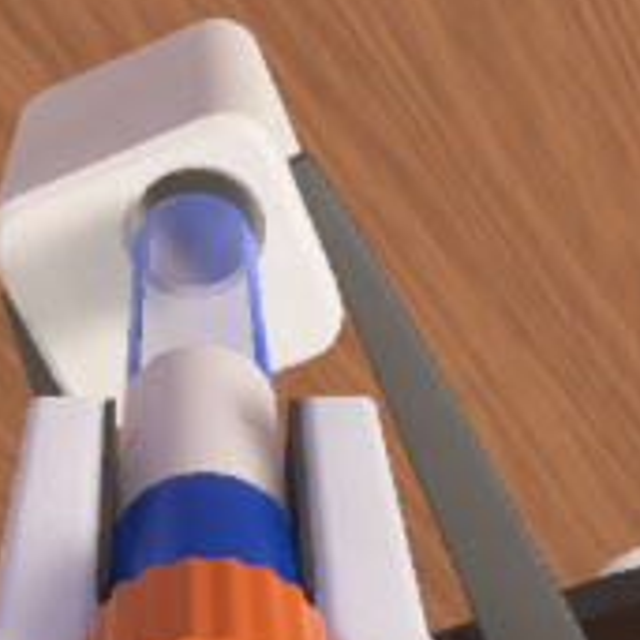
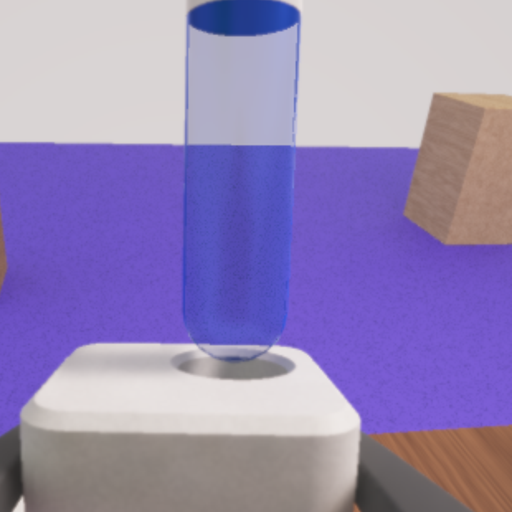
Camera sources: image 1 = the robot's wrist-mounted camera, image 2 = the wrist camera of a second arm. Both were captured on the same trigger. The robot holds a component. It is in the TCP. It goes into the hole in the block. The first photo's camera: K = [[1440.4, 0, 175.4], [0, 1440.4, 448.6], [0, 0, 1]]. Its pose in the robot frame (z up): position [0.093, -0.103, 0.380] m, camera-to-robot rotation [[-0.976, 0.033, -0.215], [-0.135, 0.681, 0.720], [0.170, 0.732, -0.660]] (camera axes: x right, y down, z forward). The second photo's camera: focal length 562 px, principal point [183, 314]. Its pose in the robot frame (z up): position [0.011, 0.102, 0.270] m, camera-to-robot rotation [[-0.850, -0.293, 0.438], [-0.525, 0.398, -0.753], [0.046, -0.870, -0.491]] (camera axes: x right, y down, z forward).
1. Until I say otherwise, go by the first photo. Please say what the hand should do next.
It's lined up and straight, so guide it straight in.
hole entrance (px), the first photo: [193, 232]
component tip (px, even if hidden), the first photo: [194, 232]
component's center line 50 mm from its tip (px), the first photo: [198, 395]
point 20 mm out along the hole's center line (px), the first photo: [195, 288]
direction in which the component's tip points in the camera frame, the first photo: [0.00, -0.51, 0.86]
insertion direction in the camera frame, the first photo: [0.00, -0.51, 0.86]
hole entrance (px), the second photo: [232, 362]
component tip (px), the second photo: [233, 359]
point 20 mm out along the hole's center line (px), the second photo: [236, 244]
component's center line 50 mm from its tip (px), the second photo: [242, 47]
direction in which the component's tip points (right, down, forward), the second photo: [-0.01, 0.98, 0.17]
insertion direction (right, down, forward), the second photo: [-0.01, 0.98, 0.17]
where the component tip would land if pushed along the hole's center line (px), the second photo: [233, 362]
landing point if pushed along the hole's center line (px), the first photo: [194, 231]
